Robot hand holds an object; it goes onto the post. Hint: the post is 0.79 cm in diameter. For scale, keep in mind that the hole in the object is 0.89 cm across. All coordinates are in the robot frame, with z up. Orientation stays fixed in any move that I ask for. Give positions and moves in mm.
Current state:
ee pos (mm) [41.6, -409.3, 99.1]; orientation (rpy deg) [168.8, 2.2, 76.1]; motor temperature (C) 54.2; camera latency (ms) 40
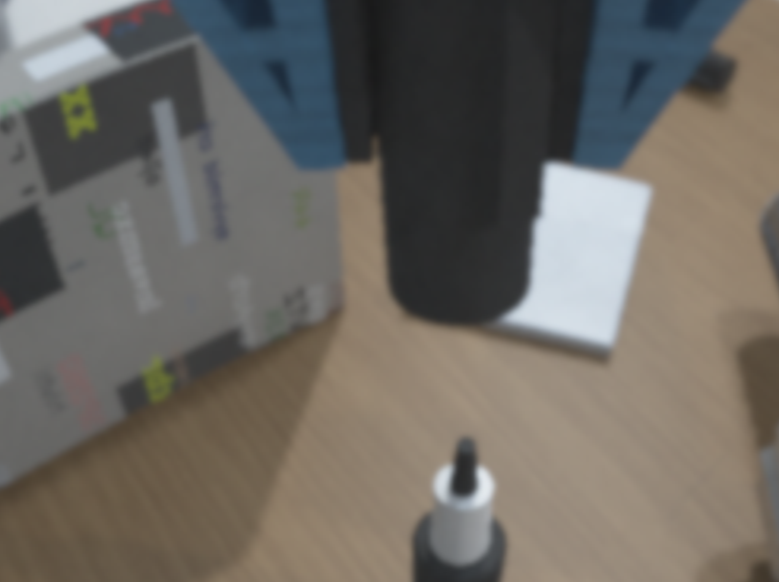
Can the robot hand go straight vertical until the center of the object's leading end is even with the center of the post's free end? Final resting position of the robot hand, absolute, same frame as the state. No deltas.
[41.6, -409.3, 68.1]
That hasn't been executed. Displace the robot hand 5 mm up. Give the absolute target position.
[41.6, -409.3, 104.1]
